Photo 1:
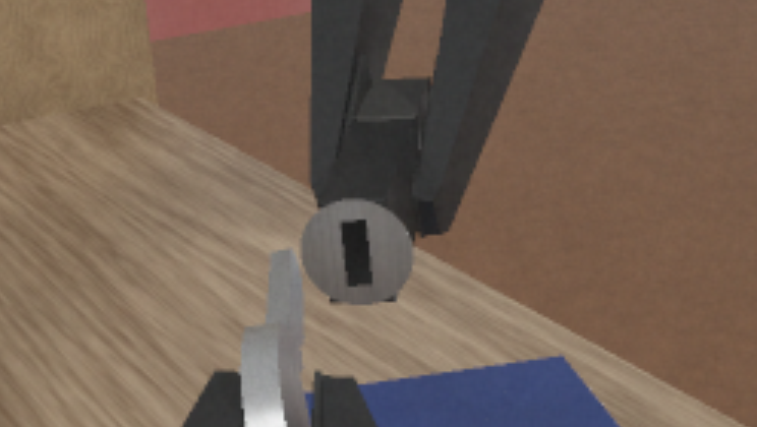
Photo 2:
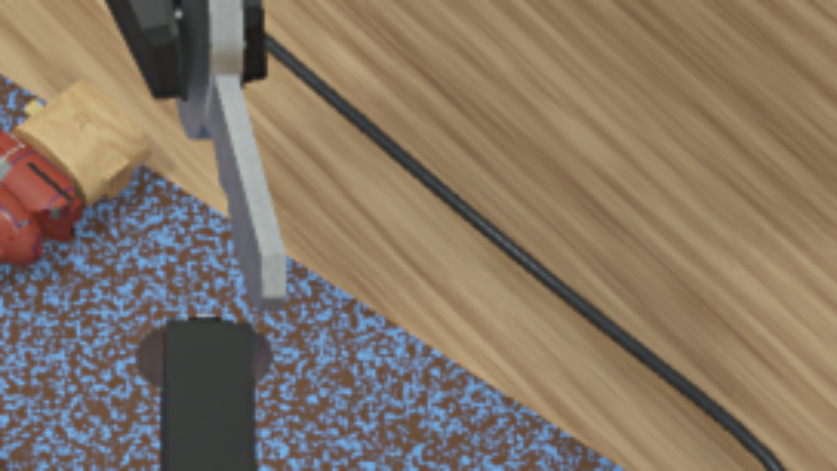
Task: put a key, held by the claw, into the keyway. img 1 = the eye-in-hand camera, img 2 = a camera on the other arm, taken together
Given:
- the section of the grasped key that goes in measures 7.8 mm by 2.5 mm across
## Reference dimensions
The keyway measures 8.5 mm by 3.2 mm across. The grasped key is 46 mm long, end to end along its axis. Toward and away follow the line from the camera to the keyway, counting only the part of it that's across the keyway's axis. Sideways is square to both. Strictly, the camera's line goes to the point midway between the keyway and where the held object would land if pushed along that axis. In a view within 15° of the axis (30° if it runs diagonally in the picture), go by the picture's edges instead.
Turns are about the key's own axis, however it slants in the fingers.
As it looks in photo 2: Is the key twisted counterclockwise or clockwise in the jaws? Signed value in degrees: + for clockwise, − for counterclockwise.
14
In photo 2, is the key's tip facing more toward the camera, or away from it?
toward
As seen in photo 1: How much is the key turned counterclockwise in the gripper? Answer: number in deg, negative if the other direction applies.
14
